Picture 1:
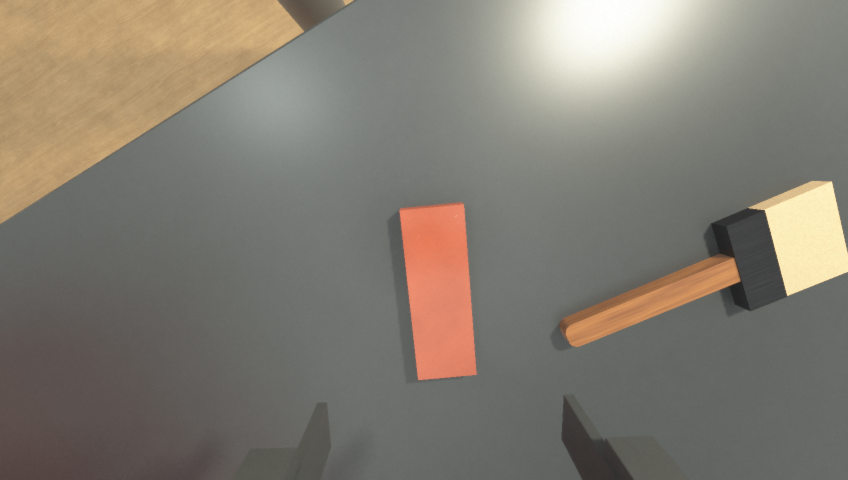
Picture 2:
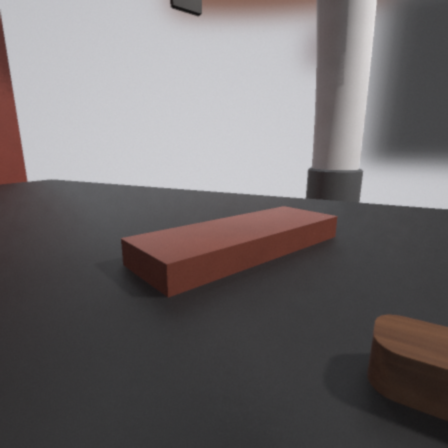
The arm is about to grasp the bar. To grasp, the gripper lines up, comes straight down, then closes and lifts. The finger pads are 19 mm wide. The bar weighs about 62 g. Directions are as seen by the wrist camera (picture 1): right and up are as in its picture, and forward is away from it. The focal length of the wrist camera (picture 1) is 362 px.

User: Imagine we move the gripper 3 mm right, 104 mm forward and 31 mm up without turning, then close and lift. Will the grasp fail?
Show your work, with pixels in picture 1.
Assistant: Open fingertips: [375, 295] and [505, 291]
Their height above the table: 20 mm
Way in: clear.
Between the pads: nothing. They close 7 mm short of it.
Answer: Yes.

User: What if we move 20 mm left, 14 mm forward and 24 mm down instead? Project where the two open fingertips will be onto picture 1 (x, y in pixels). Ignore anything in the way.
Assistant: [288, 465] and [498, 459]

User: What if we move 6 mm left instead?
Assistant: [312, 423] and [544, 415]
